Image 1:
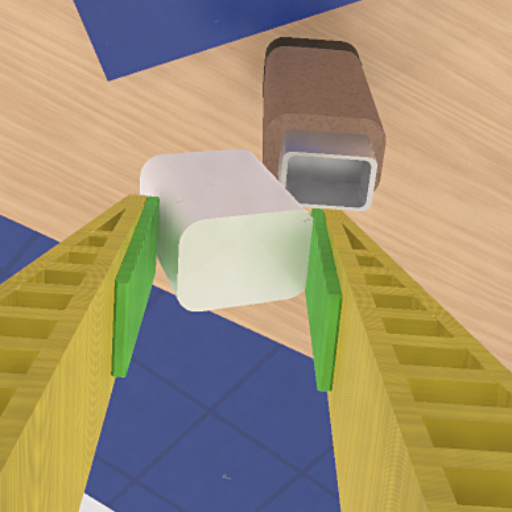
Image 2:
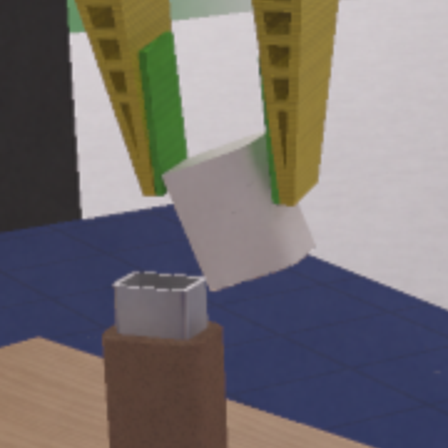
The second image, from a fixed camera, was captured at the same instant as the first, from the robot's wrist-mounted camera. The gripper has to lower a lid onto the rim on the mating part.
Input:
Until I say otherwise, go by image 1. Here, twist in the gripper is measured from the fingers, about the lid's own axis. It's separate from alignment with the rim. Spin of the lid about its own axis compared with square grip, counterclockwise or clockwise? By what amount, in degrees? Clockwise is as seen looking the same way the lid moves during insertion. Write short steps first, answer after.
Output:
Across its leading end, its midline runs from [139, 196] to [255, 186]
Square in the fingers, that would run from [139, 195] to [255, 186]
So it's rolled about 1° counterclockwise
Final answer: counterclockwise, 1°
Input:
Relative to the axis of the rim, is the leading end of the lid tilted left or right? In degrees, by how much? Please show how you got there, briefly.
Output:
Leading end at [199, 191]
30 mm back along its center line: [242, 253]
If it were straight, that would be at [187, 261]
The difference has a component of 54.5 px right
At about 5.08 px/mm, that's 54.5 / 5.08 = 10.7 mm
Its back end leans asin(10.7 / 30) = 21° that way, so its leading end points left
Final answer: left, 21°
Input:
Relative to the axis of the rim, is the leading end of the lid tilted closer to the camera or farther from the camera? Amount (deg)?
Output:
farther, 2°
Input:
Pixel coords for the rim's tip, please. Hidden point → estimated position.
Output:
[327, 181]
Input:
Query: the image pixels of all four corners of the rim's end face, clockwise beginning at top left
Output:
[283, 150], [378, 158], [370, 211], [277, 205]
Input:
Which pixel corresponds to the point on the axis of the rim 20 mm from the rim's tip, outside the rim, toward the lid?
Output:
[334, 224]
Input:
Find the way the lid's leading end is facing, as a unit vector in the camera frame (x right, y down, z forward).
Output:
[-0.35, -0.33, 0.88]
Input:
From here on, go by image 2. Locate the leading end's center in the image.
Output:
[263, 268]
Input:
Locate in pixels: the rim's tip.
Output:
[159, 281]
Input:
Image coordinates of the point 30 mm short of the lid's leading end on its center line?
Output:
[219, 163]
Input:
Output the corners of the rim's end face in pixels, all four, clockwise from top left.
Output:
[110, 285], [134, 271], [208, 277], [185, 291]
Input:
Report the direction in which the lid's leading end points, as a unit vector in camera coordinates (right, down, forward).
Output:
[0.38, 0.90, 0.23]
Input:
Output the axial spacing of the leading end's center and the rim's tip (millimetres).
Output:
5.3 mm
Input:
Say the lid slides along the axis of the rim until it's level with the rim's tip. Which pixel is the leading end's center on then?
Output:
[264, 287]
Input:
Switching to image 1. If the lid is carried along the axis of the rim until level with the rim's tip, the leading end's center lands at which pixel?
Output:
[200, 180]
